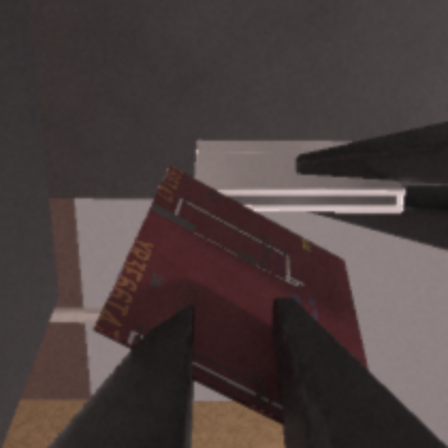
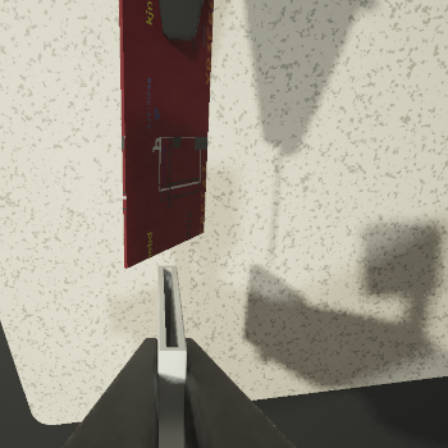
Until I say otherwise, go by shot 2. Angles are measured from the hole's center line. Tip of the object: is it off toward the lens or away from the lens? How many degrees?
Toward the lens, 4°

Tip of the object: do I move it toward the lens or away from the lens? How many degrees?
Away from the lens, 4°

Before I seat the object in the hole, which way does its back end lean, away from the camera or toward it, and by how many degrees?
Away from the camera, by 4 degrees.

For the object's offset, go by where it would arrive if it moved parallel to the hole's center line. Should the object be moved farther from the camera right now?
No

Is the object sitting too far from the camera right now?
Yes

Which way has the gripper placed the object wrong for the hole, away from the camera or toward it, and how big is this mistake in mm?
Away from the camera, 12.4 mm.
